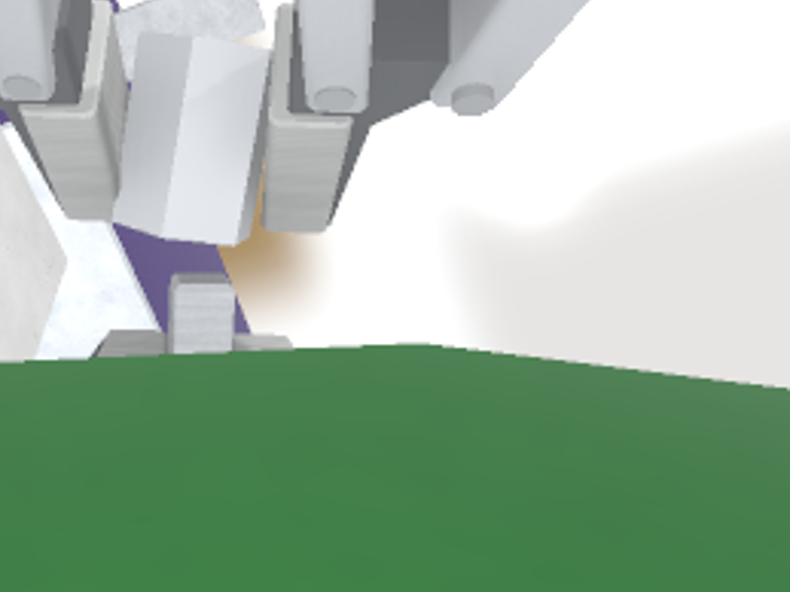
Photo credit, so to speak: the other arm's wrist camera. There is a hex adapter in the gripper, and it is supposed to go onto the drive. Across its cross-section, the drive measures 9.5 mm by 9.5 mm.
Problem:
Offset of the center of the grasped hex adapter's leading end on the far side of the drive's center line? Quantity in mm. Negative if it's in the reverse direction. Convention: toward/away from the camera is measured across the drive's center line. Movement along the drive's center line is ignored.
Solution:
2.1
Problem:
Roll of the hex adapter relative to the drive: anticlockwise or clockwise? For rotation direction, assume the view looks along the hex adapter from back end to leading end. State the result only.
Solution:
Anticlockwise
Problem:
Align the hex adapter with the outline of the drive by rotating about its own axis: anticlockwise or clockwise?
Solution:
Clockwise
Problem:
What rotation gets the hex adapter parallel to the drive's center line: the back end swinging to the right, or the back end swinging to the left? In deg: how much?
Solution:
7° left
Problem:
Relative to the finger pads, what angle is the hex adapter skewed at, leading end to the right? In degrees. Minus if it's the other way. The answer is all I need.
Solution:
-7
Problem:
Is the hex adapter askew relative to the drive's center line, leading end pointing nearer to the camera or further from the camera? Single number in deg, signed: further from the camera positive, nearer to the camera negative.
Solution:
-1
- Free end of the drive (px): [202, 278]
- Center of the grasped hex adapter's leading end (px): [181, 230]
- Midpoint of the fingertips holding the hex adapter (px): [197, 176]
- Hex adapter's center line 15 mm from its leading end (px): [197, 135]
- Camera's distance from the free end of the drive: 13.6 cm
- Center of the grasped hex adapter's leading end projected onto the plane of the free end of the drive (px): [179, 274]
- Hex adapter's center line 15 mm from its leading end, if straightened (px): [186, 134]
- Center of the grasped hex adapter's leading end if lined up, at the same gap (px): [204, 233]
